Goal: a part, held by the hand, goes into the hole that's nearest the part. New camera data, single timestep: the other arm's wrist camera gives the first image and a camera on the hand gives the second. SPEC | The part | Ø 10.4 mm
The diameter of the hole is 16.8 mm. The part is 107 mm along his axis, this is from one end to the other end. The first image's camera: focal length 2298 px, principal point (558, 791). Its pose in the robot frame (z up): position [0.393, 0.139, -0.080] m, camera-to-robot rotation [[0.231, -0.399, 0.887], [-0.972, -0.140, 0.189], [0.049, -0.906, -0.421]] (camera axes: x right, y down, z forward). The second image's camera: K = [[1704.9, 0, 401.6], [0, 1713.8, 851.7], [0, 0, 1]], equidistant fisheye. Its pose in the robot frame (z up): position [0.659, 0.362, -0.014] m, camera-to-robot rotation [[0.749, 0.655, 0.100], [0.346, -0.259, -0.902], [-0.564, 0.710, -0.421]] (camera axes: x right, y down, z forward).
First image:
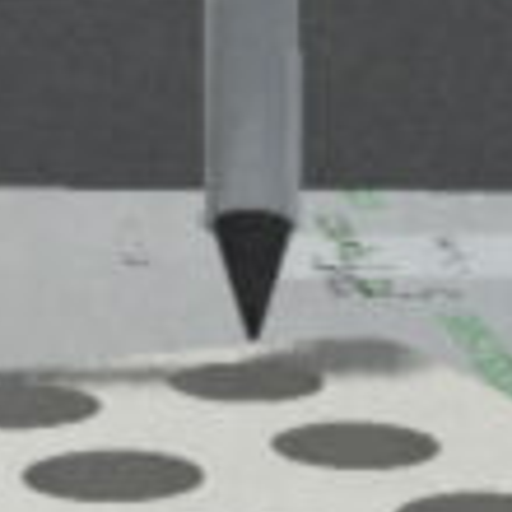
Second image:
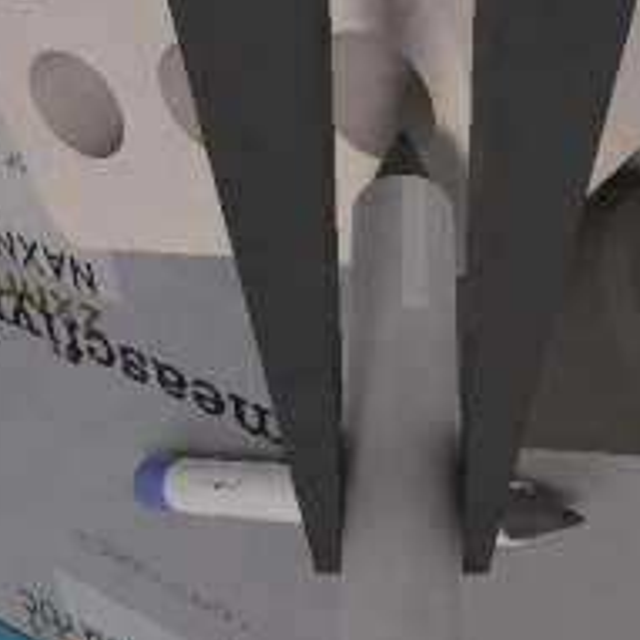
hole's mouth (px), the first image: (246, 382)
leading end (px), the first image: (253, 341)
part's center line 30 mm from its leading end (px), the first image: (251, 82)
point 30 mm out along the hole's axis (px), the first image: (243, 90)
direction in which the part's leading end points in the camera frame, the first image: [0.03, 0.99, -0.16]
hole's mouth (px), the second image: (371, 97)
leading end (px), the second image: (402, 135)
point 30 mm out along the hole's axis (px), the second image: (200, 236)
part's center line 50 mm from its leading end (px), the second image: (402, 480)
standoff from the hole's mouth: 3 mm
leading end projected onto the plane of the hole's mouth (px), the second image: (416, 123)
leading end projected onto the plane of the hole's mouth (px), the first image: (253, 367)

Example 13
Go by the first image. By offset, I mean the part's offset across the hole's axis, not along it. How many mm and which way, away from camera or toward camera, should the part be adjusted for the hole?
6 mm toward the camera.

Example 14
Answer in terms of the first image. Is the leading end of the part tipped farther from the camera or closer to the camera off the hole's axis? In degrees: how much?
closer, 34 deg

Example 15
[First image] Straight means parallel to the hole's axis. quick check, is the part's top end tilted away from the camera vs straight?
yes

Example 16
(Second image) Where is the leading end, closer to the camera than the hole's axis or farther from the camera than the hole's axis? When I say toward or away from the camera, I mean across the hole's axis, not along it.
closer

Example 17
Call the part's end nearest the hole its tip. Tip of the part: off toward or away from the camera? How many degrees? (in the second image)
Away, 21°

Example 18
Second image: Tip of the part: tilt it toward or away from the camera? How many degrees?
Toward, 21°
